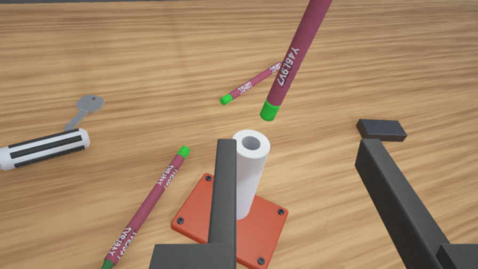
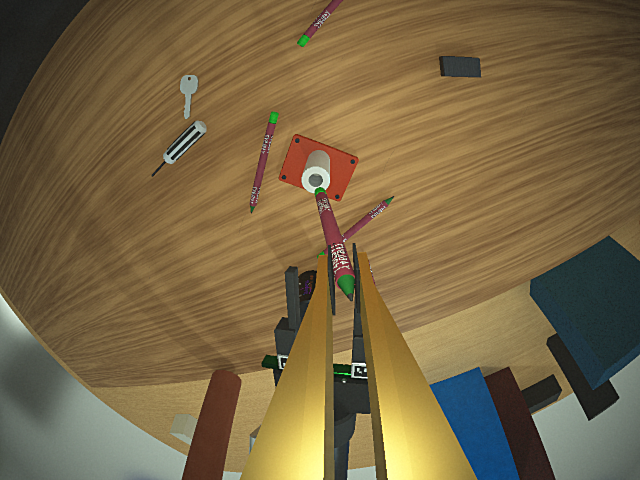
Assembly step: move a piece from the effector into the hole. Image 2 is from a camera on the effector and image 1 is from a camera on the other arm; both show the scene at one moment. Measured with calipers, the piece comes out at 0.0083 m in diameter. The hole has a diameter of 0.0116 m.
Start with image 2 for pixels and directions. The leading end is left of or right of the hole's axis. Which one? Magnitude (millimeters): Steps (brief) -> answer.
Leading end at (319, 192), hole at (315, 180)
Gap along the axis ≈ 23.2 mm
Pushed straight in, it lands at (320, 182)
Its miss has a component of 5.4 px right
Scale that way ≈ 1.24 px/mm
Offset = 5.4 / 1.24 = 4.4 mm
=> right, 4.4 mm

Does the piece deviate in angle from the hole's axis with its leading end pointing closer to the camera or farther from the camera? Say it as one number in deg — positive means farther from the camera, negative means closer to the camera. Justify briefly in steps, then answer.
Leading end at (319, 192)
50 mm back along its center line: (328, 220)
If it were straight, that would be at (317, 221)
The difference has a component of 2.1 px closer to the camera
At about 1.59 px/mm, that's 2.1 / 1.59 = 1.3 mm
Its rear end leans asin(1.3 / 50) = 1° that way, so its leading end points farther from the camera
=> +1

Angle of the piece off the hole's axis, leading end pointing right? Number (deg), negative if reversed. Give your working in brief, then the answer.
Leading end at (319, 192)
50 mm back along its center line: (328, 220)
If it were straight, that would be at (317, 221)
The difference has a component of 11.0 px right
At about 1.77 px/mm, that's 11.0 / 1.77 = 6.2 mm
Its rear end leans asin(6.2 / 50) = 7° that way, so its leading end points left
=> -7

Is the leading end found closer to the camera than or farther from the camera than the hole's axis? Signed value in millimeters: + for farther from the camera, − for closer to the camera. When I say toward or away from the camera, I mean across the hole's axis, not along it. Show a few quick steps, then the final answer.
Image 2: leading end at (319, 192), hole at (315, 180)
Image 1: leading end at (266, 117), hole at (251, 143)
Let g be the gap along the axis, d the offset away from image 2's camera, and s the offset to the right in image 2
s ≈ 4.3 mm
In image 2 it looks 8.0 mm out along the axis: 0.3 g + 0.95 d - 0.03 s = 8.0
In image 1 it looks 15.5 mm out along the axis: 0.7 g - 0.71 d + 0.03 s = 15.5
Solving: g = 23.2 mm, d = 1.2 mm
=> +1.2
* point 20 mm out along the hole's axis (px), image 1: (257, 118)
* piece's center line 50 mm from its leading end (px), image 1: (305, 34)
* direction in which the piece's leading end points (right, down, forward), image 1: [-0.28, 0.68, 0.68]
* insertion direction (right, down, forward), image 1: [-0.15, 0.69, 0.71]
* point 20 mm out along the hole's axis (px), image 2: (314, 188)
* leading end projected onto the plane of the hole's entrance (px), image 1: (257, 146)

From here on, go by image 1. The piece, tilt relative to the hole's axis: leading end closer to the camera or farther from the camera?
closer
